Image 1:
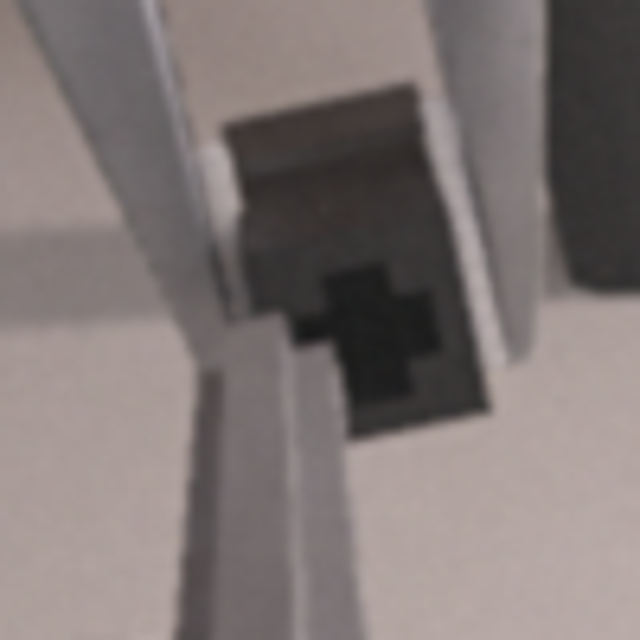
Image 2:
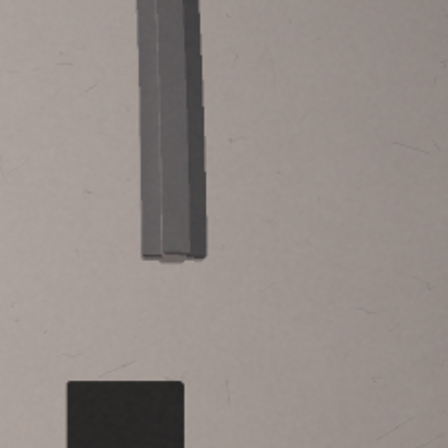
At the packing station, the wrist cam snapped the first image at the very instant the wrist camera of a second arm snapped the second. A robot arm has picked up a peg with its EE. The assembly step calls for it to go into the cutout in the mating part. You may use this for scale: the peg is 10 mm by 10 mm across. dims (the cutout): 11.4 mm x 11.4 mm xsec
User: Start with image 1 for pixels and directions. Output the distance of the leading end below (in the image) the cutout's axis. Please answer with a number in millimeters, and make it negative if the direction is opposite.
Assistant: -0.5
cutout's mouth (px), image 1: (367, 335)
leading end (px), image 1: (269, 383)
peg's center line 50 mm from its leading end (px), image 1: (273, 593)
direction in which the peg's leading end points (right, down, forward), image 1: [0.07, -0.33, 0.94]
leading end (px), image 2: (173, 259)
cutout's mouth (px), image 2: (123, 380)
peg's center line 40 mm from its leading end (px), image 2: (167, 21)
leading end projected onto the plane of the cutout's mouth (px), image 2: (174, 380)
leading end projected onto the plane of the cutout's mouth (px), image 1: (266, 327)
